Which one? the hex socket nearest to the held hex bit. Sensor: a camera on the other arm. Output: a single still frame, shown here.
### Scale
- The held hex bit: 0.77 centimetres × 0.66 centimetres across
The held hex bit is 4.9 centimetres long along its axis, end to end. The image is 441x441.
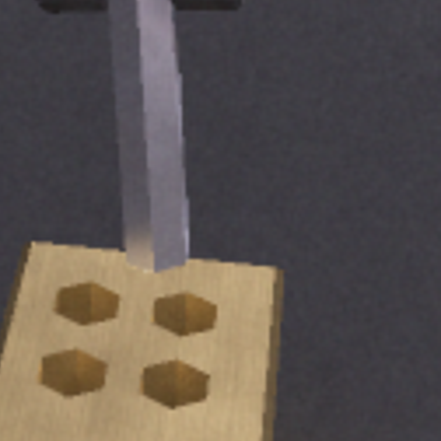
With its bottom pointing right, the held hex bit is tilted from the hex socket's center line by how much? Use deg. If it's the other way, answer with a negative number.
7
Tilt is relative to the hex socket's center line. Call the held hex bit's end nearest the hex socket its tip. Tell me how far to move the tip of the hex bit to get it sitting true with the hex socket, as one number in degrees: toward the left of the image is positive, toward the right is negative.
7°
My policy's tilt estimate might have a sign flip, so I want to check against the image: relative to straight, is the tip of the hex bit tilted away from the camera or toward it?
The tip is tilted toward the camera.
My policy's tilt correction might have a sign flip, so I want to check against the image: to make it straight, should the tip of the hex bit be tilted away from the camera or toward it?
The tip should be tilted away from the camera.
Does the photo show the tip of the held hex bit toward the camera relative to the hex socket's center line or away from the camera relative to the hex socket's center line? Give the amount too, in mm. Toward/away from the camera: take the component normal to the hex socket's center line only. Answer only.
Toward, 1 mm
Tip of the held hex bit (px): (158, 259)
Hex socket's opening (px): (184, 313)
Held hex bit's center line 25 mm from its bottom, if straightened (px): (171, 64)
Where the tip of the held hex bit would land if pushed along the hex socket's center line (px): (154, 315)
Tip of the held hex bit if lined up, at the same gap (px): (188, 258)
